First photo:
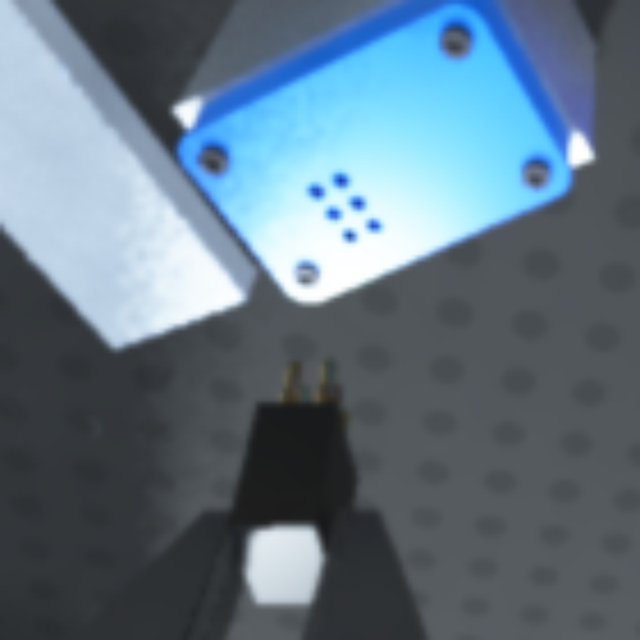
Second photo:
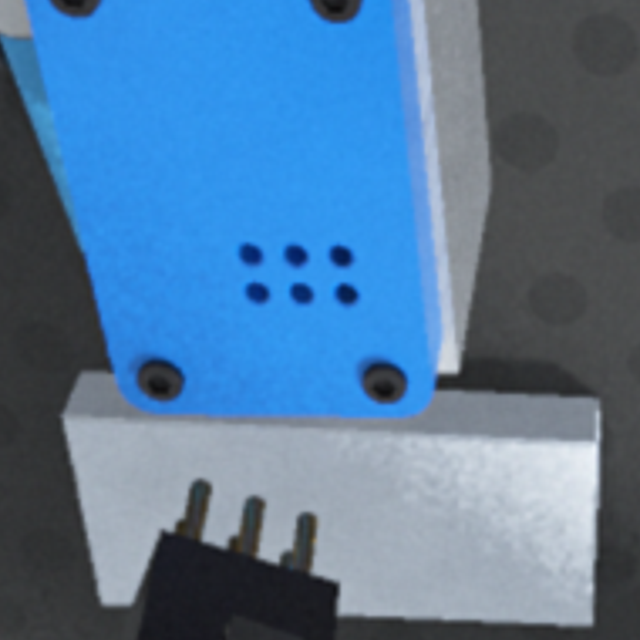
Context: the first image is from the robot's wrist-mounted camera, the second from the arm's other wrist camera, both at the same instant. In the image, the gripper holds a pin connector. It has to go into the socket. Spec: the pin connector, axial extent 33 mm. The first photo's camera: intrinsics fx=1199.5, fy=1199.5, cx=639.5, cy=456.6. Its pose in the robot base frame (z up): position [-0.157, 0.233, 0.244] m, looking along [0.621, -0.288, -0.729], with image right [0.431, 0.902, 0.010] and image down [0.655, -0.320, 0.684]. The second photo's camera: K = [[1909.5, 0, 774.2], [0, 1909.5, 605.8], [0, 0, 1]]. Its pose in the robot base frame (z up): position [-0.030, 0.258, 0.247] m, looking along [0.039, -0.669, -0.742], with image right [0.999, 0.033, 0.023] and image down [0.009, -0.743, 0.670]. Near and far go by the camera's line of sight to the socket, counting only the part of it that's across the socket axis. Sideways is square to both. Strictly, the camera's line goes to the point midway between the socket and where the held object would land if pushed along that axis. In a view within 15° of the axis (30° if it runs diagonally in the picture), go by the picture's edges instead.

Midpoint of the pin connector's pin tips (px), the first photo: [320, 389]
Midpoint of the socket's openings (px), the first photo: [345, 209]
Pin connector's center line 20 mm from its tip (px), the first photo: [300, 490]
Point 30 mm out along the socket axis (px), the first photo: [313, 309]
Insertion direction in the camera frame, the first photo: [-0.01, -0.68, 0.73]
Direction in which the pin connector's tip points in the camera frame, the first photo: [-0.04, -0.73, 0.68]
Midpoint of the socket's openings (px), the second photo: [297, 275]
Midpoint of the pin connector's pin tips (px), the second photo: [246, 523]
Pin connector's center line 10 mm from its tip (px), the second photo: [235, 592]
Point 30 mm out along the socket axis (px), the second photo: [250, 433]
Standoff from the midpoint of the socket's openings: 47.7 mm
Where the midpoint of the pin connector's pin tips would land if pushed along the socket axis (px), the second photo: [323, 254]
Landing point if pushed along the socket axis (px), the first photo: [369, 217]

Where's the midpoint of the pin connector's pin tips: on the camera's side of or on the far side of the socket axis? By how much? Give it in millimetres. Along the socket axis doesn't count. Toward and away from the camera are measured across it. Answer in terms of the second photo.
Camera's side, 3.8 mm

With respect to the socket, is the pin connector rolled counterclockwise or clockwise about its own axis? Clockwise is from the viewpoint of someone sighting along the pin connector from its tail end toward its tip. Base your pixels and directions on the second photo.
Clockwise

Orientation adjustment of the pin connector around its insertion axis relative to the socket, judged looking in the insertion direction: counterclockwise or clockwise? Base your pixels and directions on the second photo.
counterclockwise

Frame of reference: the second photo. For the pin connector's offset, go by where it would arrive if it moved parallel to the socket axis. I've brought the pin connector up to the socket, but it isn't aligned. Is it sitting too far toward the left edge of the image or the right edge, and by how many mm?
The right edge, 2.1 mm

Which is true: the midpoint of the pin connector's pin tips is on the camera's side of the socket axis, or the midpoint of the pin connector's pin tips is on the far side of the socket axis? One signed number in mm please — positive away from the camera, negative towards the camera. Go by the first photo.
+0.1
